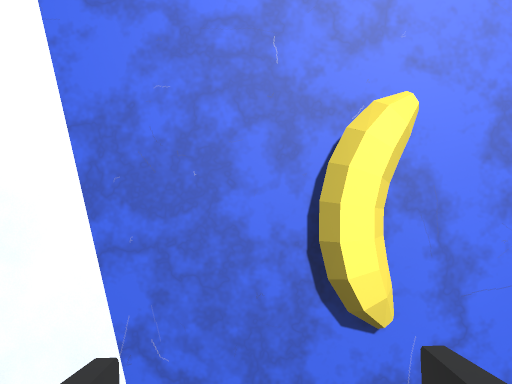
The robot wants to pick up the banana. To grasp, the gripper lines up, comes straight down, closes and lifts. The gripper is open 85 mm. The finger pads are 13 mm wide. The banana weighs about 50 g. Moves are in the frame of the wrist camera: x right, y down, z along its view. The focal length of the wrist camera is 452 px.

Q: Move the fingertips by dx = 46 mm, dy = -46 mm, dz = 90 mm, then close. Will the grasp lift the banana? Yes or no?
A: Yes

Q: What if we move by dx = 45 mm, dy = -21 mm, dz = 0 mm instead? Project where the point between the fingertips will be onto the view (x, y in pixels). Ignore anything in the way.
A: [429, 298]

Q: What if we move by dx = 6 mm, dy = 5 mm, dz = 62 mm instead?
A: [278, 325]

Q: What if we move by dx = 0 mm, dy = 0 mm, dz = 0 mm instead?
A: [270, 373]
